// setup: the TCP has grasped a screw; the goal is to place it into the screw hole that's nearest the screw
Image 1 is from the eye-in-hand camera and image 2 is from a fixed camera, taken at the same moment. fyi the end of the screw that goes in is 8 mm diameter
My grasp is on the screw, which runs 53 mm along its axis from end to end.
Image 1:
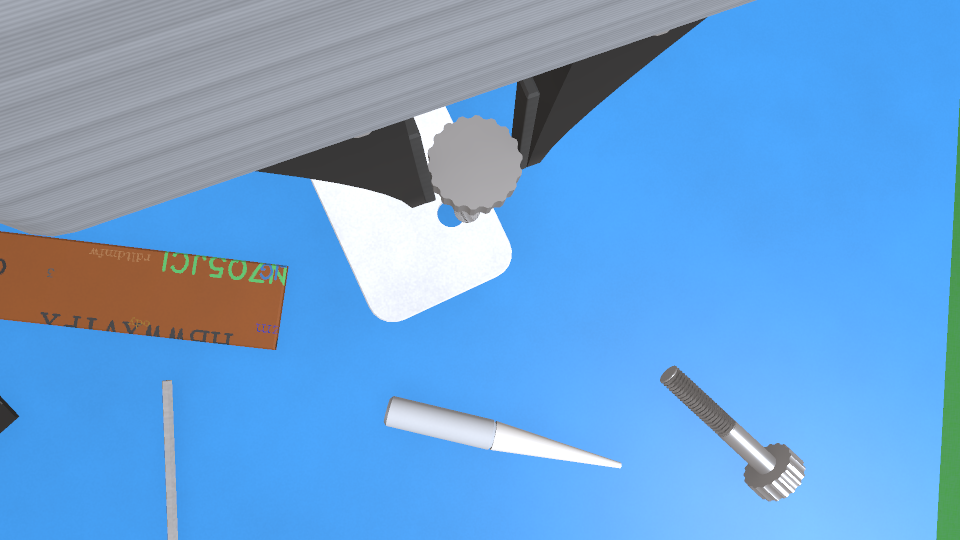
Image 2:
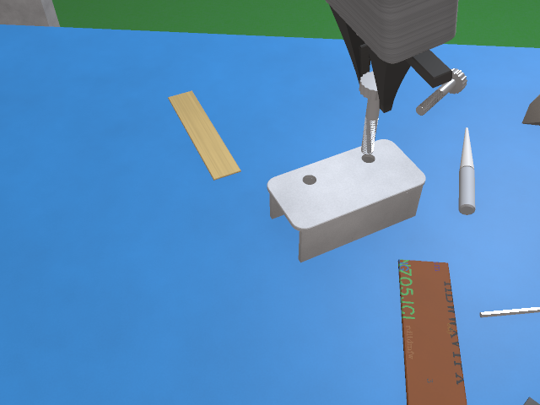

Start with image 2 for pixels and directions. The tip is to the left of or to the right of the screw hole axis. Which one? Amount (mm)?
2 mm left

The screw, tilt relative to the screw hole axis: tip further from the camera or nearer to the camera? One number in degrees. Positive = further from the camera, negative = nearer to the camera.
0

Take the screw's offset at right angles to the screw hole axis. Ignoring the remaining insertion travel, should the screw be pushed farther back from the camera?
No.
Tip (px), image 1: [466, 210]
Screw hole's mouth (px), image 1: [451, 213]
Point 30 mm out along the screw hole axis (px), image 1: [451, 191]
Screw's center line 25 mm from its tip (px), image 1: [469, 192]
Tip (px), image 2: [367, 150]
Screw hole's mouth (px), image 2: [368, 158]
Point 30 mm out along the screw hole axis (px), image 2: [373, 121]
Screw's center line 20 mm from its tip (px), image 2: [370, 126]
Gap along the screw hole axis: 2 mm
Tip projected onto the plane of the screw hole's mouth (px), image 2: [366, 153]
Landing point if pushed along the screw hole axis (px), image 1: [466, 211]
